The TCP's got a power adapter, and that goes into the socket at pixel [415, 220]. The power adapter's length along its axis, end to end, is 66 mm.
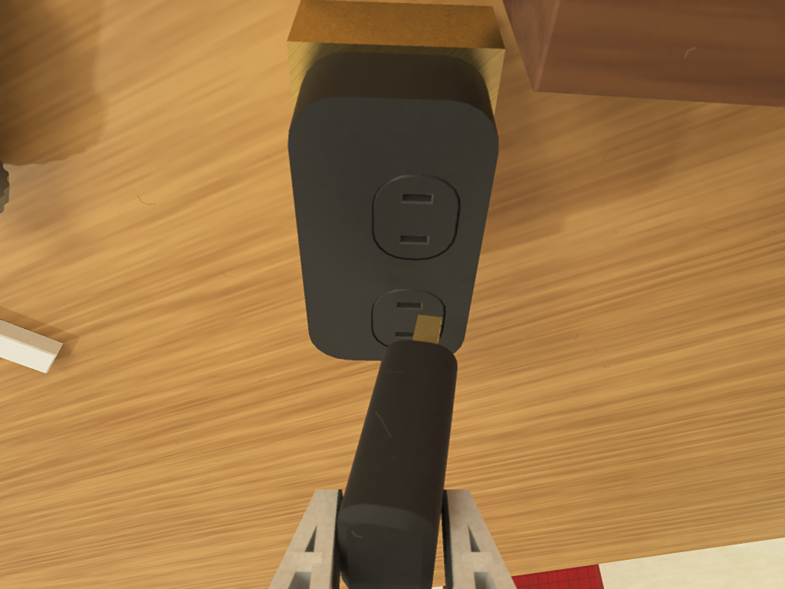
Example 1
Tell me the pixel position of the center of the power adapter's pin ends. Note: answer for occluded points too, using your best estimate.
[428, 335]
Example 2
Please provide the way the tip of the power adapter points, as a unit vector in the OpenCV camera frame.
[0.17, -0.57, 0.80]
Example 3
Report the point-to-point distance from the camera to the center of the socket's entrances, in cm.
14.3 cm
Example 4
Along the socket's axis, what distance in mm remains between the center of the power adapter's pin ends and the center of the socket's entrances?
9.9 mm
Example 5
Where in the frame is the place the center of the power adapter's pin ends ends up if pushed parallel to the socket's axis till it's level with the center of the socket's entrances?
[427, 309]
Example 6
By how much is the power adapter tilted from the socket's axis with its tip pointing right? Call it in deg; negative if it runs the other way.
9
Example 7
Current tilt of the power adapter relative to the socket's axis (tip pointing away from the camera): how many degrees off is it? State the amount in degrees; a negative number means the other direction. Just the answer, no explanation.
10
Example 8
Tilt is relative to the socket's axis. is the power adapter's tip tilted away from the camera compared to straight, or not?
yes
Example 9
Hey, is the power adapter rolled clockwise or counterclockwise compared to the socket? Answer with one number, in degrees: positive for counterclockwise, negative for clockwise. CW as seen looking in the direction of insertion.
2
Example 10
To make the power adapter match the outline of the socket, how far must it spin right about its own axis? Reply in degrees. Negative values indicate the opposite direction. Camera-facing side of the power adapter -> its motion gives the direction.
2
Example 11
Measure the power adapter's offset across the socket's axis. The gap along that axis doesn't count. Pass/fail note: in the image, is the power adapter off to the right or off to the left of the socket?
Off to the right
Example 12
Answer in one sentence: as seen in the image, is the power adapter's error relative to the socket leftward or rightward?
Its error is rightward.
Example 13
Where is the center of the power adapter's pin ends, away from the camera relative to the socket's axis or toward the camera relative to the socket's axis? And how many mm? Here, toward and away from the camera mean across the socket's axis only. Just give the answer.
away, 31.9 mm
